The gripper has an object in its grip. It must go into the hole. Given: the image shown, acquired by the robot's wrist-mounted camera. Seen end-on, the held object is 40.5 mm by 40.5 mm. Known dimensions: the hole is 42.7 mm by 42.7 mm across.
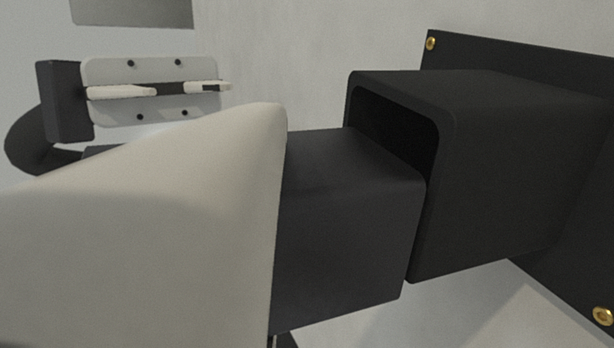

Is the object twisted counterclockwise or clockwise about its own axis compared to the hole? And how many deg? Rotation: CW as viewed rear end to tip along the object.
0°
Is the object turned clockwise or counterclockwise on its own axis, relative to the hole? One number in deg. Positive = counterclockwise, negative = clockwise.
0
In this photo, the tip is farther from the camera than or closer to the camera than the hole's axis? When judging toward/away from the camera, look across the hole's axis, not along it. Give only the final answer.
farther
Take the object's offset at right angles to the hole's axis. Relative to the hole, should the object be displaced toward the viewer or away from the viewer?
Toward the viewer
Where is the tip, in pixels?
(372, 208)
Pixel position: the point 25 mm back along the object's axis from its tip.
(295, 221)
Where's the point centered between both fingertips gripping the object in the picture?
(277, 206)
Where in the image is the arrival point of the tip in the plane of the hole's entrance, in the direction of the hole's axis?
(377, 207)
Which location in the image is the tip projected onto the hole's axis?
(372, 170)
